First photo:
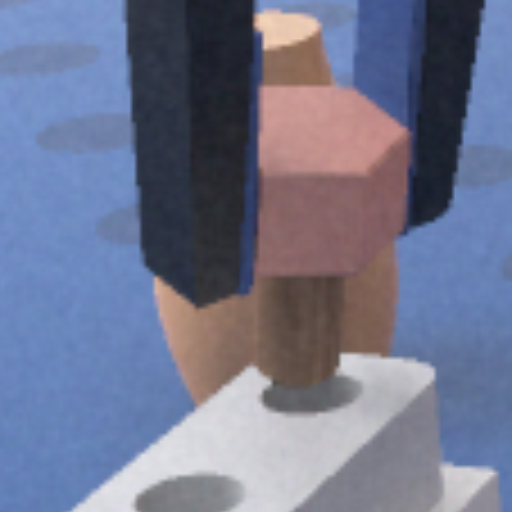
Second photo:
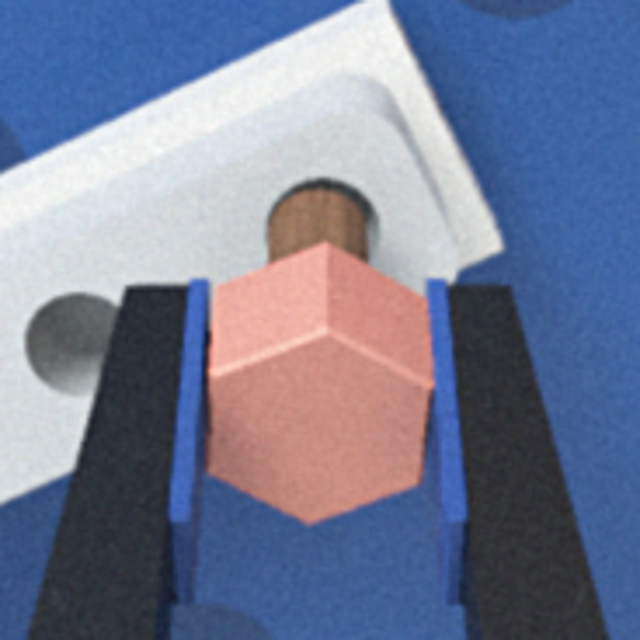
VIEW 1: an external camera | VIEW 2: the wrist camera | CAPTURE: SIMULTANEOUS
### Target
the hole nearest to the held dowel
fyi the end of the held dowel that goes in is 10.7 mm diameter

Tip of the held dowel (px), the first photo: (296, 370)
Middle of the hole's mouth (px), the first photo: (311, 393)
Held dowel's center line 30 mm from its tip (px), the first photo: (307, 163)
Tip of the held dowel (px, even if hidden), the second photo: (317, 223)
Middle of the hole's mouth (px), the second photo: (322, 232)
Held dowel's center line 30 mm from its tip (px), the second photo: (317, 399)
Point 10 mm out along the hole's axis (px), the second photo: (324, 264)
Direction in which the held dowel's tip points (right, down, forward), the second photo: [0.00, -0.53, 0.85]
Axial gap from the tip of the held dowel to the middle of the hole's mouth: 2.7 mm
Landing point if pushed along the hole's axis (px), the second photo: (317, 215)
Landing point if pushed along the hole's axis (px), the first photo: (298, 390)
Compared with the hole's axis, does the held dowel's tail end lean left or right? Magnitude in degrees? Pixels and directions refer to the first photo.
Right, 7 degrees
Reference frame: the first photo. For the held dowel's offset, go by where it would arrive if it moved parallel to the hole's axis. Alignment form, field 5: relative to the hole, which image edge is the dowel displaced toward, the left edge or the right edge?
Left edge
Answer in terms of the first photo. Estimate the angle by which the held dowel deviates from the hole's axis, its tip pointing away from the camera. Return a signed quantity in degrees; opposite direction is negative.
+12
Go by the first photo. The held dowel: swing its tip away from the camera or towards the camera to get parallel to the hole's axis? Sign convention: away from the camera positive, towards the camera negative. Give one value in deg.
-12
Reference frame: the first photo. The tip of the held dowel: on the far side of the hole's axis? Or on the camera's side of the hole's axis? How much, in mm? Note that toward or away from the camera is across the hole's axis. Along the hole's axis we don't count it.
Far side, 1.3 mm
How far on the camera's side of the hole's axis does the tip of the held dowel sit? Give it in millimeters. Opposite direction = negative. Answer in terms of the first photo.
-1.3
